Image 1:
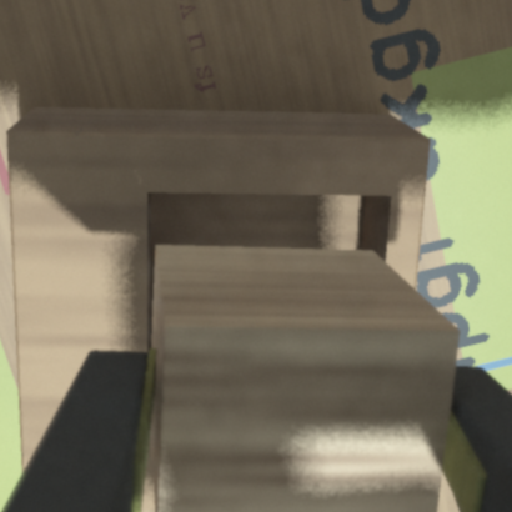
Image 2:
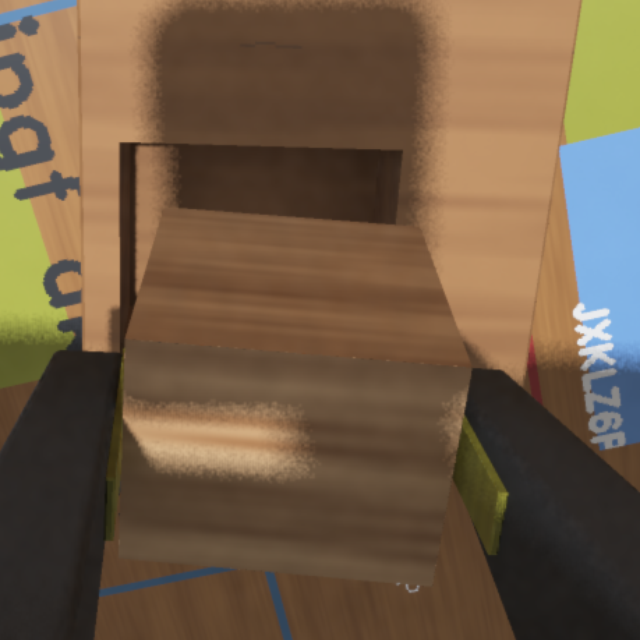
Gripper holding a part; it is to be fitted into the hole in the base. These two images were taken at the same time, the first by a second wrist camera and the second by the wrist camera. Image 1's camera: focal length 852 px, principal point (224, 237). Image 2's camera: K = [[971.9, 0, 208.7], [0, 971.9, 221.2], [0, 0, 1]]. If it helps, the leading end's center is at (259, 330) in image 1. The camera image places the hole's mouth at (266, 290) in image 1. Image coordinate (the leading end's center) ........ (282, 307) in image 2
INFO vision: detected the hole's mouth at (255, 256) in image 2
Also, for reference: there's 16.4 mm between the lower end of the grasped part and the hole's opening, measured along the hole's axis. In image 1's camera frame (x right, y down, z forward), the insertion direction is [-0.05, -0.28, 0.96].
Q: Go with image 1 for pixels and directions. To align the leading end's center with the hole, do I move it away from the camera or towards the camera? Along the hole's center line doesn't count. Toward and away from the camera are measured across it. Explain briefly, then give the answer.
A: Image 1: leading end at (259, 330), hole at (266, 290)
Image 2: leading end at (282, 307), hole at (255, 256)
Let g be the gap along the axis, d the offset away from image 1's camera, and s the offset to the right in image 1
s ≈ -2.4 mm
In image 1 it looks 5.0 mm out along the axis: 0.36 g + 0.93 d + 0.02 s = 5.0
In image 2 it looks 6.5 mm out along the axis: 0.36 g - 0.92 d + 0.13 s = 6.5
Solving: g = 16.5 mm, d = -1.0 mm
Final answer: Away

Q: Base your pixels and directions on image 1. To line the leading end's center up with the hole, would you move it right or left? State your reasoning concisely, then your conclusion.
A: Leading end at (259, 330), hole at (266, 290)
Gap along the axis ≈ 16.4 mm
Pushed straight in, it lands at (250, 289)
Its miss has a component of 15.4 px left
Scale that way ≈ 6.37 px/mm
Offset = 15.4 / 6.37 = 2.4 mm
Final answer: Right

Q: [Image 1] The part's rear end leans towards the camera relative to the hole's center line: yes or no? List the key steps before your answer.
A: If it were straight, the part would be seen about 23° from end-on
It's seen about 22° from end-on
Its rear end leans 23 - 22 = 1° towards the camera, so its leading end points away from the camera
Final answer: Yes

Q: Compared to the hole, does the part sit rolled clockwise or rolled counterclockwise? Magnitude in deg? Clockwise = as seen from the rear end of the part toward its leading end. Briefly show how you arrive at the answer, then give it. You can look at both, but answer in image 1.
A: Across its leading end, its midline runs from (152, 328) to (364, 331)
Matched to the hole, that would run from (152, 332) to (364, 328)
So it's rolled about 2° clockwise
Final answer: 2 deg clockwise
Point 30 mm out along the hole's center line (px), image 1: (290, 374)
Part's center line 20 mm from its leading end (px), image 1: (285, 389)
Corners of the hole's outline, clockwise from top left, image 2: (119, 141), (402, 150), (382, 363), (119, 355)
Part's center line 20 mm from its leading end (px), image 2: (284, 396)
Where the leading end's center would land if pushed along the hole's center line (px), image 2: (274, 258)
